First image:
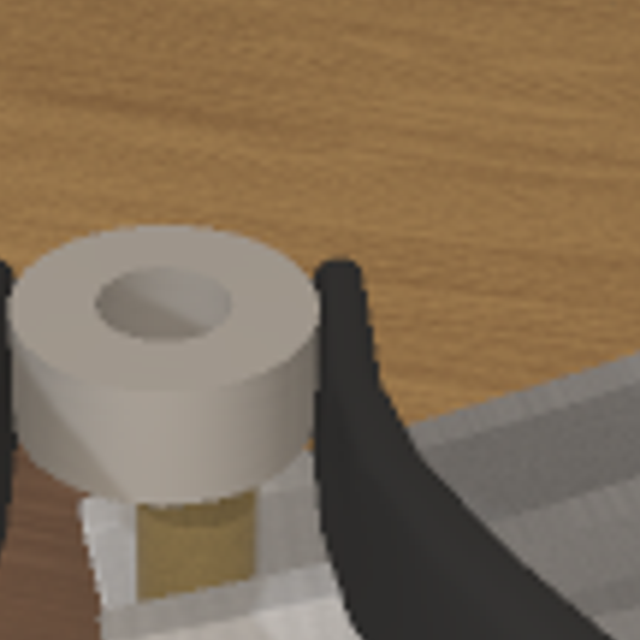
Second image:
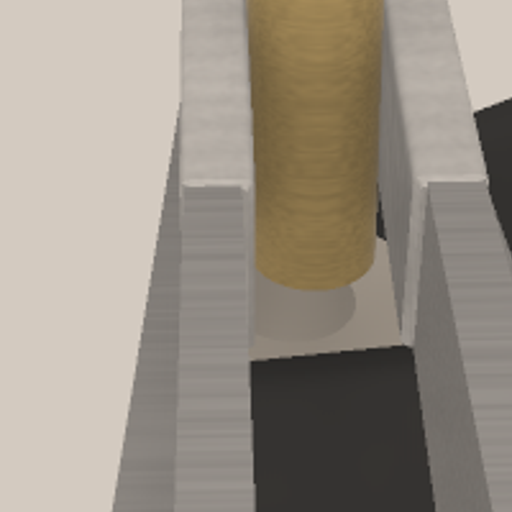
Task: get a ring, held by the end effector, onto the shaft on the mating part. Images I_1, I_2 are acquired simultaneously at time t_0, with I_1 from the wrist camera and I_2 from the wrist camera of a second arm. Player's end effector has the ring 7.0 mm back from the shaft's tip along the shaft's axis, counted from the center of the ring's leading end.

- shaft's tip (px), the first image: (196, 489)
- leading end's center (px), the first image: (164, 415)
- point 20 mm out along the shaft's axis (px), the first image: (196, 289)
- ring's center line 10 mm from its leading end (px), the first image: (164, 313)
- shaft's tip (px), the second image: (311, 249)
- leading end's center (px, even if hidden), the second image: (292, 299)
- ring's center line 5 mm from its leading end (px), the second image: (291, 346)
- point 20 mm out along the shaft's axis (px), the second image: (309, 438)
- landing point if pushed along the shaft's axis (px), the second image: (292, 231)
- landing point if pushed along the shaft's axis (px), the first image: (164, 481)
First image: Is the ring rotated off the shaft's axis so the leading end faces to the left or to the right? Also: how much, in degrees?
0.5° left
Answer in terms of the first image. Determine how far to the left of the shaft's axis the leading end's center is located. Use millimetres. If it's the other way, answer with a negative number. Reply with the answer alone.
+2.6
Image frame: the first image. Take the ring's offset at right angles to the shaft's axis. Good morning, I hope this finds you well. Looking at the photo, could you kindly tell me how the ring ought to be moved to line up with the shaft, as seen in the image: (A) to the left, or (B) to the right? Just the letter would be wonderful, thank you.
B
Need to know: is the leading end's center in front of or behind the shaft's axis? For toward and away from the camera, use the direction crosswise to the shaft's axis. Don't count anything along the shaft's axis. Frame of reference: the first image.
behind
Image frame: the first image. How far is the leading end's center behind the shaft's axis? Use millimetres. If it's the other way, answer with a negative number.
+1.1
